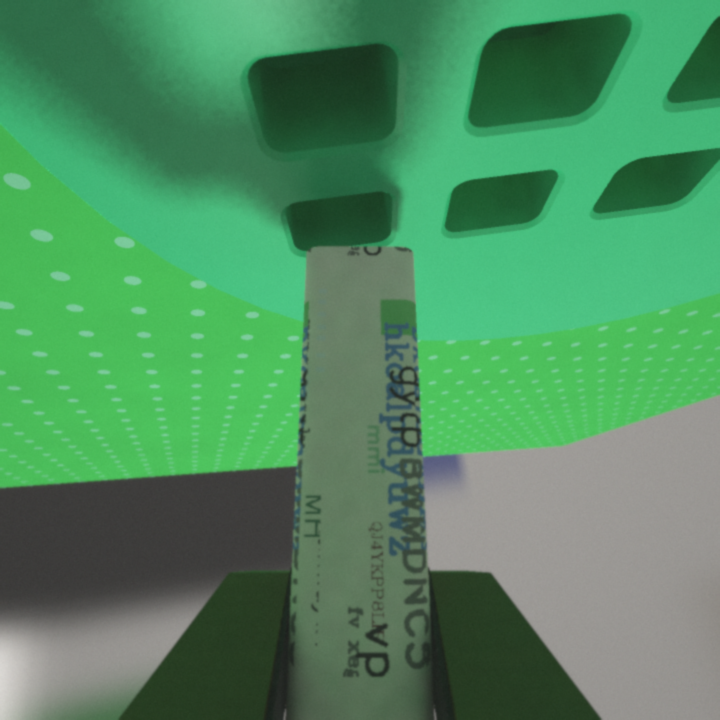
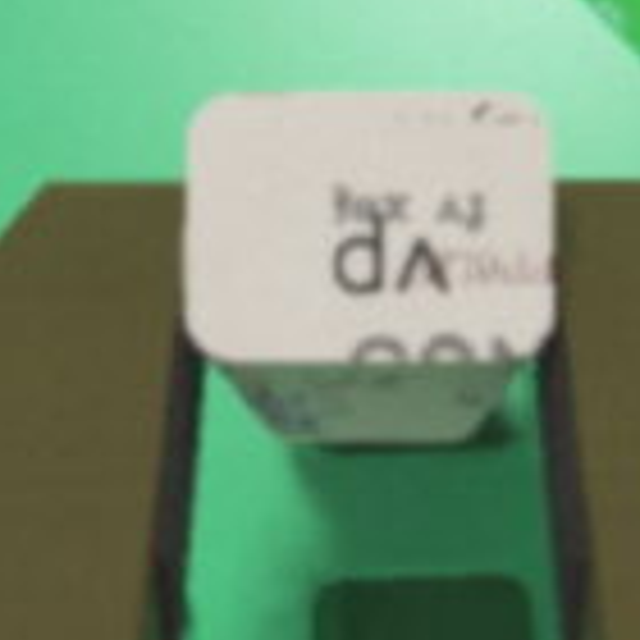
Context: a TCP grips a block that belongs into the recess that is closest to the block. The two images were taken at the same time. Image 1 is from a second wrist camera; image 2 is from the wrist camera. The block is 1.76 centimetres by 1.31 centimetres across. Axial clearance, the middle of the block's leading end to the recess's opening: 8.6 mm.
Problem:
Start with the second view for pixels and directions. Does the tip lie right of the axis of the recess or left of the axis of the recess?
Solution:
Left
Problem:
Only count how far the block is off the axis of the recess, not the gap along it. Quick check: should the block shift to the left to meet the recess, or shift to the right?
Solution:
It should shift to the right.
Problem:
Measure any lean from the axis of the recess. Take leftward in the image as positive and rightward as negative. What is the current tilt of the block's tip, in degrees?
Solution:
7°
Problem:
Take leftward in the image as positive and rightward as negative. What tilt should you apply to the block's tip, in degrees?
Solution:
-7°
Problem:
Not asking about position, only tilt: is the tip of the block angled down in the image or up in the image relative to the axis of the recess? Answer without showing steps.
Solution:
Down
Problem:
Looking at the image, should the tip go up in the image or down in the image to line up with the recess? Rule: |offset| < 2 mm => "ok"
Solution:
ok
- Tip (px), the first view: [359, 267]
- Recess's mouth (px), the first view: [341, 227]
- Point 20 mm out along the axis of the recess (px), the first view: [355, 327]
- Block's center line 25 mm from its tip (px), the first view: [359, 409]
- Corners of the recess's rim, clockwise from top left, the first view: [282, 207], [394, 193], [391, 244], [296, 256]
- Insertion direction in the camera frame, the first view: [-0.13, -0.92, 0.37]
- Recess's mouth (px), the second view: [409, 368]
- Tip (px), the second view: [369, 358]
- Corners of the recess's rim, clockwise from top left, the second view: [296, 290], [516, 279], [524, 448], [303, 457]
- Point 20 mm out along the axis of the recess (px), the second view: [379, 354]
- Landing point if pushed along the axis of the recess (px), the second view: [382, 364]
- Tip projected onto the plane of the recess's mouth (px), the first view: [353, 227]
